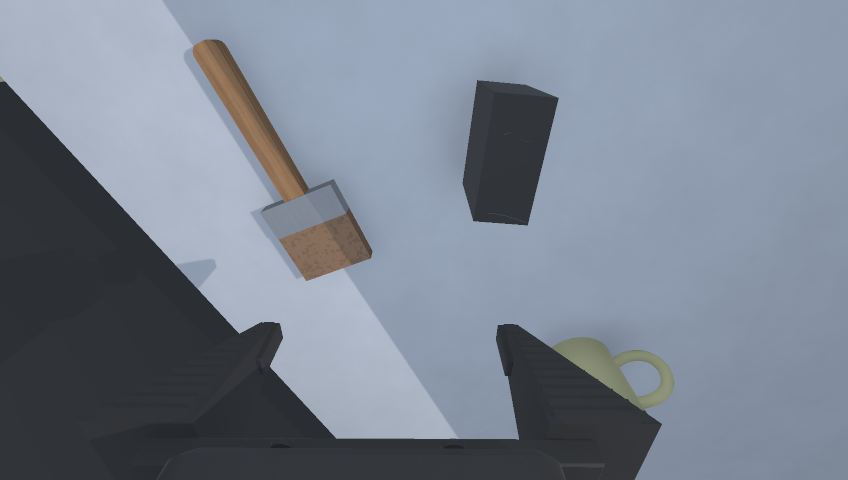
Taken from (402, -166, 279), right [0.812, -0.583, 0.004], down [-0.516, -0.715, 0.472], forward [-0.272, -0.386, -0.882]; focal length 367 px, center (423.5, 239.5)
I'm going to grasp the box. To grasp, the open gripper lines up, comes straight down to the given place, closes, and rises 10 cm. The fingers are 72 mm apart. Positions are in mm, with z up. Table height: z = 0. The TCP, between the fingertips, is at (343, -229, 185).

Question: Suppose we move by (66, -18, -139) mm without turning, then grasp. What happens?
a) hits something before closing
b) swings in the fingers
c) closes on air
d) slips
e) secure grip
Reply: e

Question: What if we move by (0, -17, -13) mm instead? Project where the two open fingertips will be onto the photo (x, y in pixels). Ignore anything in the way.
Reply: (325, 332) and (512, 334)

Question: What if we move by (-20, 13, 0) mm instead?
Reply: (210, 332) and (424, 333)

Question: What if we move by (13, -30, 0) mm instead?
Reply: (368, 365) and (570, 366)

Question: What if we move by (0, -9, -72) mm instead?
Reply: (341, 245) and (480, 246)

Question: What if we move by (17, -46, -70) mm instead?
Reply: (411, 278) and (544, 279)

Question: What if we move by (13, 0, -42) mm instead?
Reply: (336, 249) and (504, 250)

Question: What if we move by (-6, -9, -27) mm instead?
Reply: (310, 305) and (484, 306)

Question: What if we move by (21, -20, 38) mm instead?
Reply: (350, 447) and (637, 449)
